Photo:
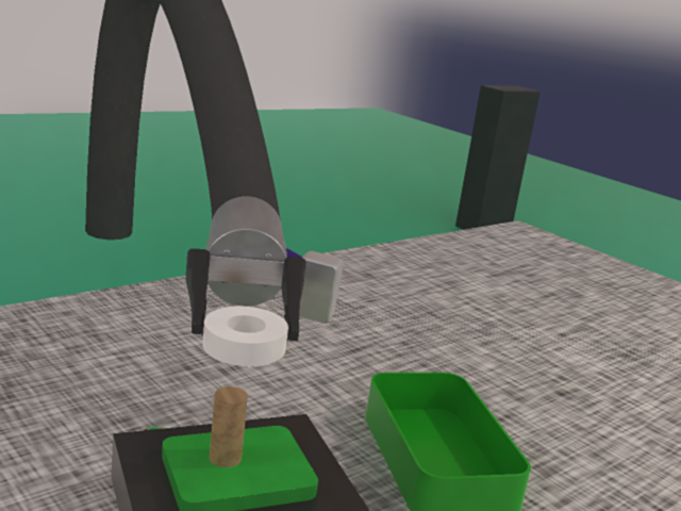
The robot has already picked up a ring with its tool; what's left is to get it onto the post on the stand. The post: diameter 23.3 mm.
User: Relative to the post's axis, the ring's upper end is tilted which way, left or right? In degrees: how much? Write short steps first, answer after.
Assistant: Lower end at [244, 346]
10 mm back along its center line: [245, 333]
If it were straight, that would be at [245, 333]
The difference has a component of 0.1 px right
At about 1.46 px/mm, that's 0.1 / 1.46 = 0.1 mm
Its upper end leans asin(0.1 / 10) = 1° that way, so its lower end points left
So: right, 1 deg
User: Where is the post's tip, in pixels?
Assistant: [231, 394]
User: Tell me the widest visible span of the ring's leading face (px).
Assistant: 83 px
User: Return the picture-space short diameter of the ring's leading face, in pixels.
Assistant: 38 px
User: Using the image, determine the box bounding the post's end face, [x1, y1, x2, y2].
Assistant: [214, 386, 247, 403]
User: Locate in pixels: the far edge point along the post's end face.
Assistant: [232, 386]
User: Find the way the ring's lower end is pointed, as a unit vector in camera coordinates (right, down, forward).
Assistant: [-0.13, 0.93, 0.35]
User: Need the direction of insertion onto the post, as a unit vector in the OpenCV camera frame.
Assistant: [-0.13, 0.93, 0.33]
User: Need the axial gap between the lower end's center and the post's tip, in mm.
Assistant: 38.8 mm
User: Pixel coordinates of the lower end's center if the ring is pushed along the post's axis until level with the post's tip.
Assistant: [239, 395]
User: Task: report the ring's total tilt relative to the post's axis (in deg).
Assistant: 1 deg
